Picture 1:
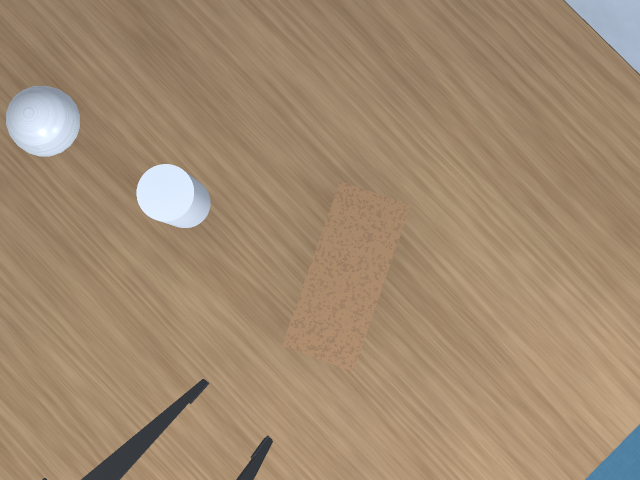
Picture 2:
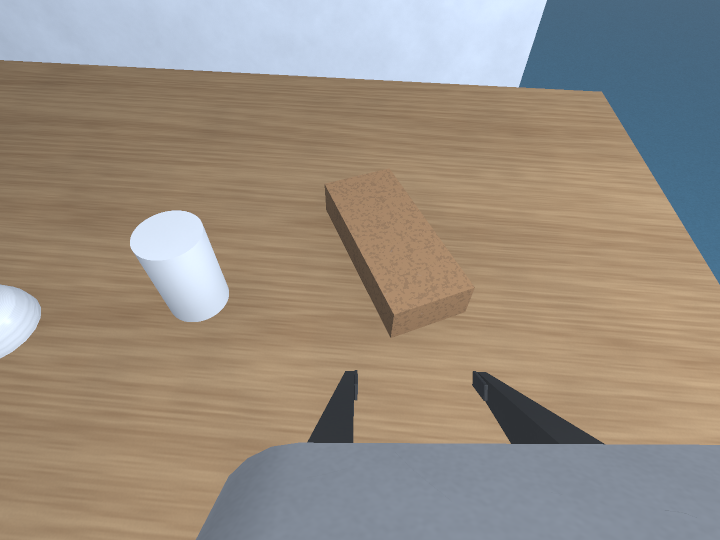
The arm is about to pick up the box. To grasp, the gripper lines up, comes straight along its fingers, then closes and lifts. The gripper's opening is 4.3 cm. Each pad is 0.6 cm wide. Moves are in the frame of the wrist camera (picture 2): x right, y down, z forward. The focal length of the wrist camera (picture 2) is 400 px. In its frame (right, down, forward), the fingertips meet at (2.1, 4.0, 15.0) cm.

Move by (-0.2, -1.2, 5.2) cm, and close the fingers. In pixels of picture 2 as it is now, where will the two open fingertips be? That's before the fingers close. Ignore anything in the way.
(354, 325) and (439, 326)

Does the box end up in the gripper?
No.

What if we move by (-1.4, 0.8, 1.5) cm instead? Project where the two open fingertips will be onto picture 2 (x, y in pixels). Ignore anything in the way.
(323, 387) and (428, 388)

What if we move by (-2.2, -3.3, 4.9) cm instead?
(314, 284) and (400, 285)

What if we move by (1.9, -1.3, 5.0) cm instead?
(397, 325) and (483, 325)
